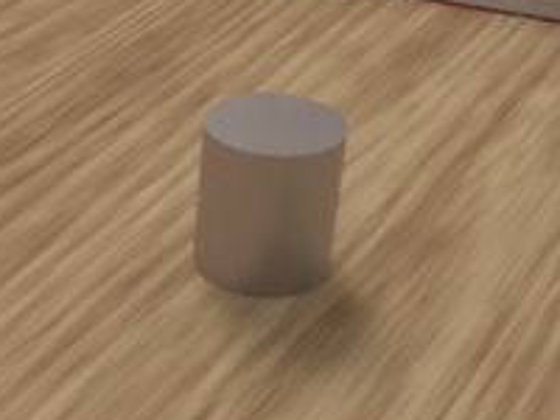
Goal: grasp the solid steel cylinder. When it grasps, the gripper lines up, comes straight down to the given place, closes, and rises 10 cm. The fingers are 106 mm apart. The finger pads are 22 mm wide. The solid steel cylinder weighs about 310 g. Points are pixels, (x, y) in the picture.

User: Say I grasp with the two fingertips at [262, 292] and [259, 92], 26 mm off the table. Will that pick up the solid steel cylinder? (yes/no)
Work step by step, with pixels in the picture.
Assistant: Way in: clear.
The fingers overlap it by 14 mm from their tips.
Width at the pads: 34 mm
Once gripped, the pads press on it head-on.
Weight: about 310 g
Center of mass: [267, 194], 2 mm horizontally from the middle of where it's gripped
The pads can hold that.
Answer: yes
